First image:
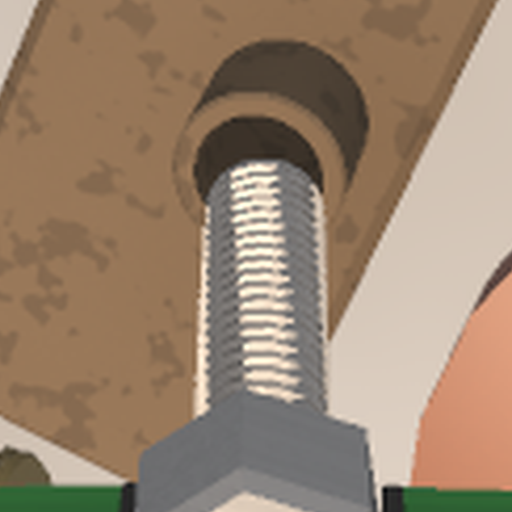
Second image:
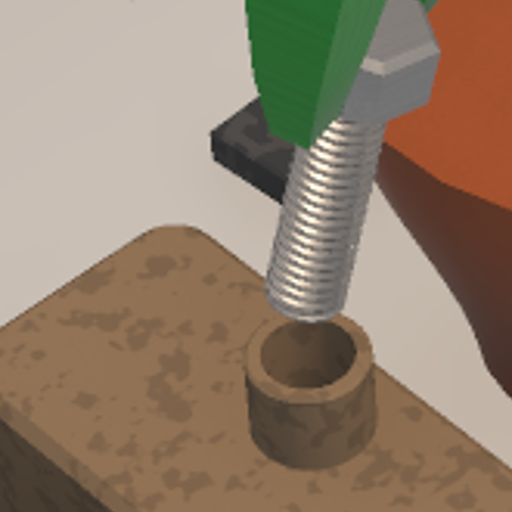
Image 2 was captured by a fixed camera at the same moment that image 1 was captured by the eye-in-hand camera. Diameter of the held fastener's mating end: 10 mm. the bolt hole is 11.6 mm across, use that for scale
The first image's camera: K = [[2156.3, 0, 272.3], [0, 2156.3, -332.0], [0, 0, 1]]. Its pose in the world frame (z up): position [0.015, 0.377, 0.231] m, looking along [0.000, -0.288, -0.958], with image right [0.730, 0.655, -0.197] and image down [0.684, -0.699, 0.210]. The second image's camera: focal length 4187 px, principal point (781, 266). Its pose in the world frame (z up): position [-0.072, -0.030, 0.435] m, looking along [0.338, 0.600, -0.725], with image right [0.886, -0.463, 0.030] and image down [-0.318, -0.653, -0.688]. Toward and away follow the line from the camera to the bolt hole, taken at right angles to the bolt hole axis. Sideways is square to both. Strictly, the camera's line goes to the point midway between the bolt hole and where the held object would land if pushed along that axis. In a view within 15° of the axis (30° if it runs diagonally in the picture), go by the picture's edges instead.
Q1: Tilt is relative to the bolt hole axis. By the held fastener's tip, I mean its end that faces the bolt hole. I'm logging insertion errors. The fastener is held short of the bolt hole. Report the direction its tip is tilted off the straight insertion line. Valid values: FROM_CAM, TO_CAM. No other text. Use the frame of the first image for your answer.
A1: TO_CAM
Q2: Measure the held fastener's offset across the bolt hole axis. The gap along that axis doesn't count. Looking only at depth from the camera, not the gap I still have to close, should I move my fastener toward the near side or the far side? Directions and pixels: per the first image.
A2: Toward the far side.
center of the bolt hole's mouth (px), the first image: (258, 176)
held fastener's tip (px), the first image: (264, 205)
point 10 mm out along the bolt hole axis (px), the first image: (233, 229)
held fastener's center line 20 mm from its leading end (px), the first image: (263, 364)
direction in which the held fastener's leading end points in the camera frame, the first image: [0.00, -0.36, 0.93]
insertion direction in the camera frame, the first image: [0.20, -0.21, 0.96]
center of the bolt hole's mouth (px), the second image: (308, 353)
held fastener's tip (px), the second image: (304, 297)
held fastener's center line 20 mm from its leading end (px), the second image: (333, 168)
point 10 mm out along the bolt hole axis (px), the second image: (303, 296)
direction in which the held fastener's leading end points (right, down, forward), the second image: [-0.24, 0.75, 0.61]
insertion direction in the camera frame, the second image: [-0.03, 0.69, 0.73]
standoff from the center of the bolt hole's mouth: 7.4 mm
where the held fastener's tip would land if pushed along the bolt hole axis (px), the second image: (307, 339)
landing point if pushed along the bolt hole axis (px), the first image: (281, 167)
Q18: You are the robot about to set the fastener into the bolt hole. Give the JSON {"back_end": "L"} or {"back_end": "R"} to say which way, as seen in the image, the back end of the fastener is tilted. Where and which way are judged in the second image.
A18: {"back_end": "R"}
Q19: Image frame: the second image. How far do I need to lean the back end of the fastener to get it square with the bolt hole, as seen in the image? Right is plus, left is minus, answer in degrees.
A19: -13.1°
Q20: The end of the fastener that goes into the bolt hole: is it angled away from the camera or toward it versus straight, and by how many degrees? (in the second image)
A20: Toward the camera, 5.8°
